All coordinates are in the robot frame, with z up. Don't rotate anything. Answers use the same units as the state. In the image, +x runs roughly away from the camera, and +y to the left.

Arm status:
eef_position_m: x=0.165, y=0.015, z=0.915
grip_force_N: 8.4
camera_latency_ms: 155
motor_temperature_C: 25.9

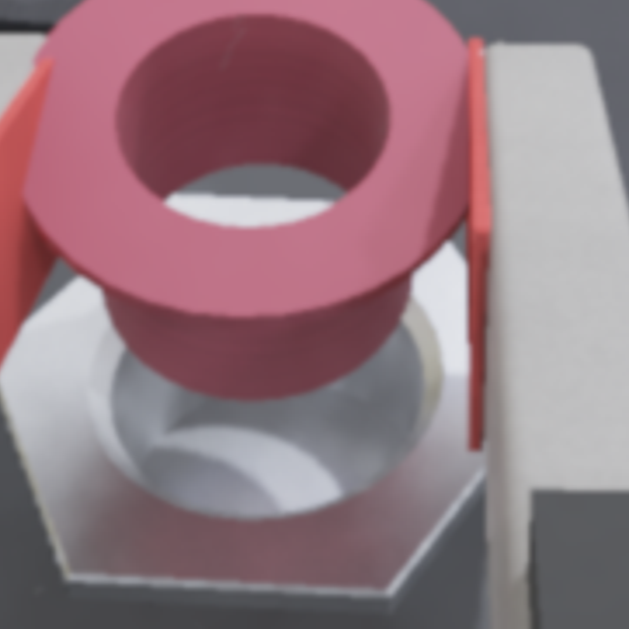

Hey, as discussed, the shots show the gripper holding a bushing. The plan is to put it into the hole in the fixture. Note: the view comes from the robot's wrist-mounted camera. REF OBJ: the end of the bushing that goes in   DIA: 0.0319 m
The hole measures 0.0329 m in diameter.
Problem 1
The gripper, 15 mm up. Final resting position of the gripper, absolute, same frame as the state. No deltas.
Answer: x=0.165, y=0.015, z=0.930
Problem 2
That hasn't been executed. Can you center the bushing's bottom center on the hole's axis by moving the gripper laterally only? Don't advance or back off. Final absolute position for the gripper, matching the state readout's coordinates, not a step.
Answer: x=0.161, y=0.015, z=0.915
